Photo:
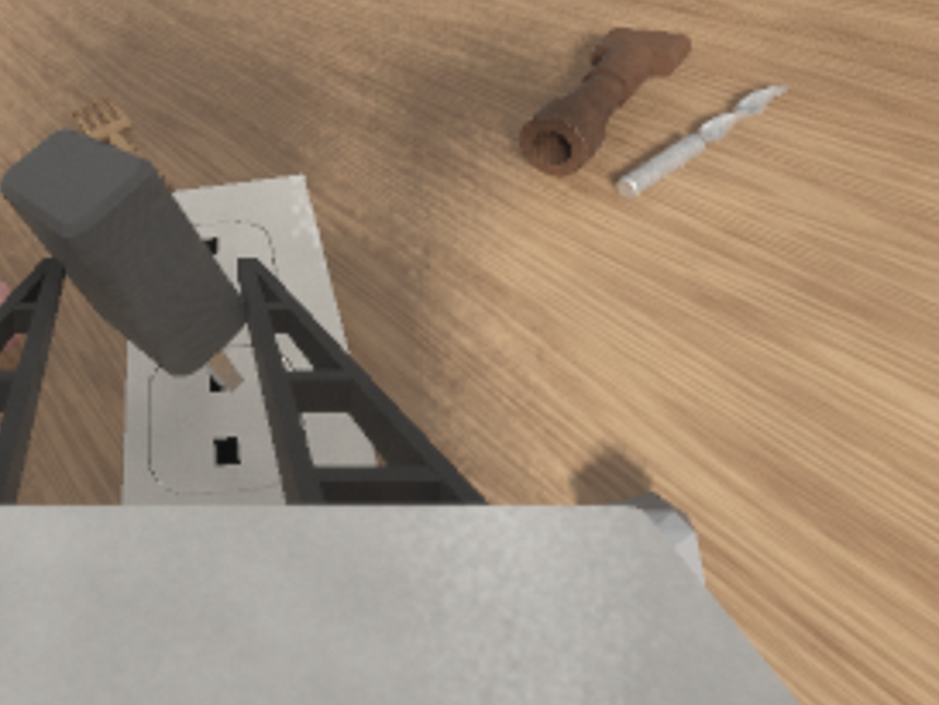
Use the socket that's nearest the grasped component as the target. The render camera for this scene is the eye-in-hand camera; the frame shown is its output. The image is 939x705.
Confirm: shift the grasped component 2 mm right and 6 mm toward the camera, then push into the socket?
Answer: Not yet. Swing the grasped component's rear end 21° right and 4° toward the camera, pivoting on its tip. Roll it 32° clockwise, as seen from its rear end. Then make that move, and guide it straight in.
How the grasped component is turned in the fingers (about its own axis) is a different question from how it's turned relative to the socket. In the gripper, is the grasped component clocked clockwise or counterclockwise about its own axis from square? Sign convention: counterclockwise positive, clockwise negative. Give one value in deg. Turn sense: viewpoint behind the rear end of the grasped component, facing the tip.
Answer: 31
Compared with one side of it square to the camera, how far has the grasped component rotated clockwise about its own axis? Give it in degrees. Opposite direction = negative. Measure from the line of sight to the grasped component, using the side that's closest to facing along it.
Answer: -10
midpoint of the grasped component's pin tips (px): (206, 363)
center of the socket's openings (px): (223, 413)
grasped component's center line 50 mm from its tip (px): (86, 201)
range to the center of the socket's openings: 20.4 cm
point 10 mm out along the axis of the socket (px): (218, 383)
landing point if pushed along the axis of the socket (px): (211, 396)
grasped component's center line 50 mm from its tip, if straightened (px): (174, 180)
